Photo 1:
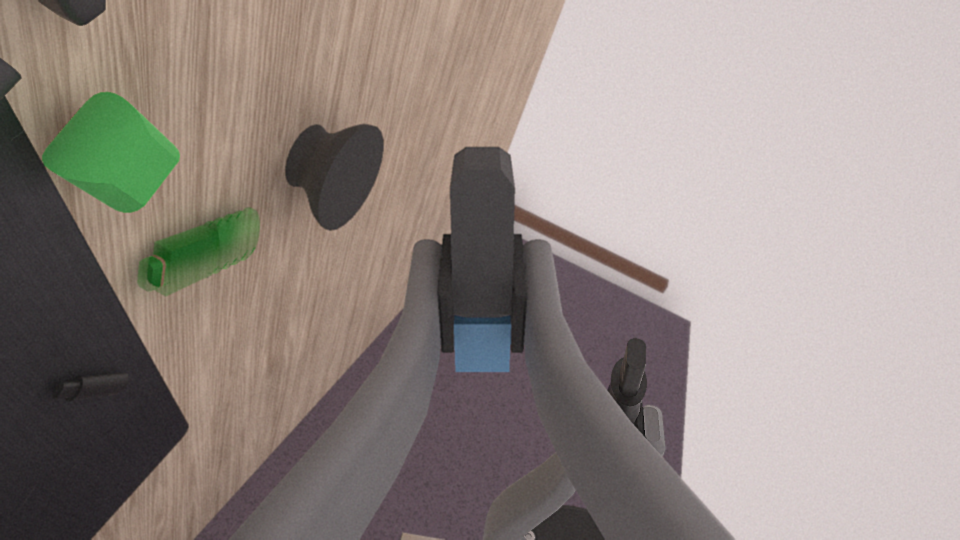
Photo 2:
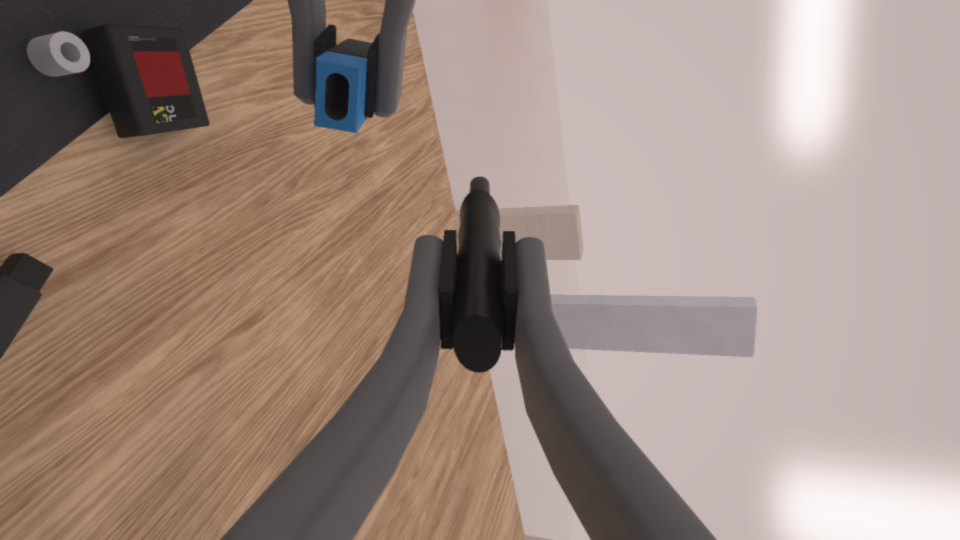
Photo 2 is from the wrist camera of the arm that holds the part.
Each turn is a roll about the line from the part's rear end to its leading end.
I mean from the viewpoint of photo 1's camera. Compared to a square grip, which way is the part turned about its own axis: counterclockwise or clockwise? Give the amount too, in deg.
4 deg clockwise
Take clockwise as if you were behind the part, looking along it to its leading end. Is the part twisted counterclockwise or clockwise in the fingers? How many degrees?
4 deg counterclockwise
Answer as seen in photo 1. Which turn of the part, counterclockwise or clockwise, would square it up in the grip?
Counterclockwise
